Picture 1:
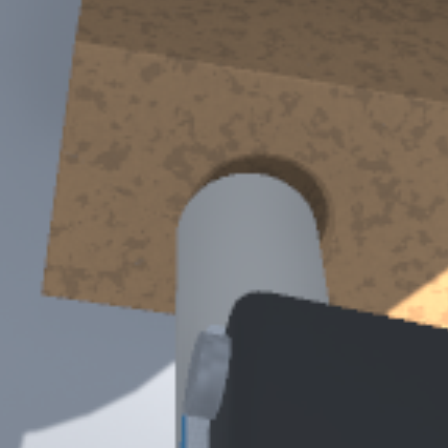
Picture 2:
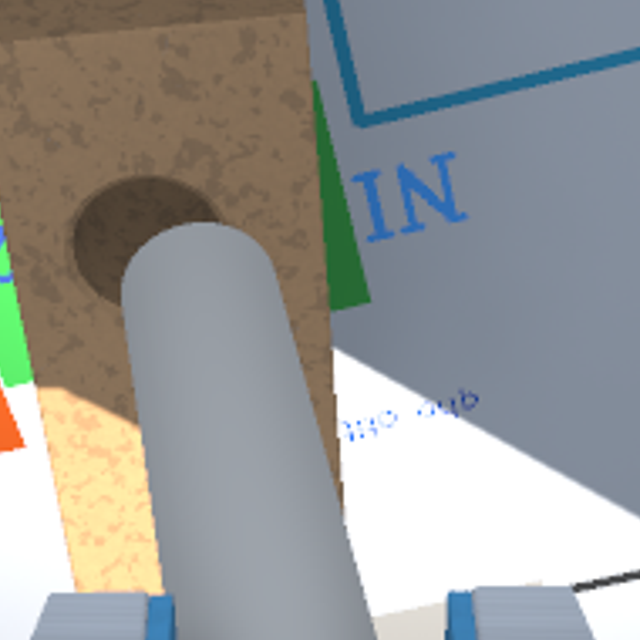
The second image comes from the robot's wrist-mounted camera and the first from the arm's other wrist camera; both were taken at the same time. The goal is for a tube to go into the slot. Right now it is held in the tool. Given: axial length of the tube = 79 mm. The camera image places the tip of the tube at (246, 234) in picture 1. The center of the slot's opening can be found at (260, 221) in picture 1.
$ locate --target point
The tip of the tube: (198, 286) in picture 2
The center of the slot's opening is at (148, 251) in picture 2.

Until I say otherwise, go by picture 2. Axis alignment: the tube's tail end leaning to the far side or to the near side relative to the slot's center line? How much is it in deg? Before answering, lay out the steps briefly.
If it were straight, the tube would be seen about 31° from end-on
It's seen about 31° from end-on
Its tail end leans 31 - 31 = 0°
Final answer: 0 degrees
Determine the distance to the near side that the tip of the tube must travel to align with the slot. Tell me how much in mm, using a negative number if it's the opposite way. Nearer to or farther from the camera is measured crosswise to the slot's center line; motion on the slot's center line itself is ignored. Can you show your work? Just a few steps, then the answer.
Picture 2: tip at (198, 286), slot at (148, 251)
Picture 1: tip at (246, 234), slot at (260, 221)
Let g be the gap along the axis, d the offset away from picture 2's camera, and s the offset to the right in picture 2
s ≈ 4.8 mm
In picture 2 it looks 3.3 mm out along the axis: 0.49 g + 0.87 d - 0.02 s = 3.3
In picture 1 it looks -1.5 mm across the axis (right is positive): 0.95 d + 0.32 s = -1.5
Solving: g = 12.6 mm, d = -3.2 mm
Final answer: -3.2
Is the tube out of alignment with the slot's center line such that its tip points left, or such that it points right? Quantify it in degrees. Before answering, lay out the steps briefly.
Tip at (198, 286)
30 mm back along its center line: (237, 471)
If it were straight, that would be at (205, 474)
The difference has a component of 32.1 px right
At about 12.16 px/mm, that's 32.1 / 12.16 = 2.6 mm
Its tail end leans asin(2.6 / 30) = 5° that way, so its tip points left
Final answer: Left, 5 degrees
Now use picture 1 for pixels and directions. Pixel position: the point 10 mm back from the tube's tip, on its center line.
(250, 277)
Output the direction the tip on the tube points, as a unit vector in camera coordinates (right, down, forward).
[-0.04, -0.50, 0.87]
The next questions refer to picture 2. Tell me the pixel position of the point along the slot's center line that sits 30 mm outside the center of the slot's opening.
(147, 419)
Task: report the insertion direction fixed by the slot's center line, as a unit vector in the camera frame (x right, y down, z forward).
[-0.07, -0.61, 0.79]
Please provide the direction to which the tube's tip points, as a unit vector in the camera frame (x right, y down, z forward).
[-0.15, -0.61, 0.78]
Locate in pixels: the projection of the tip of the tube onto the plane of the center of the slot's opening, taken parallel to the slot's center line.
(196, 222)
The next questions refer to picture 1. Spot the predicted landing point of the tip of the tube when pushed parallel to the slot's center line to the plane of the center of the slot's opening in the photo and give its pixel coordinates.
(245, 178)
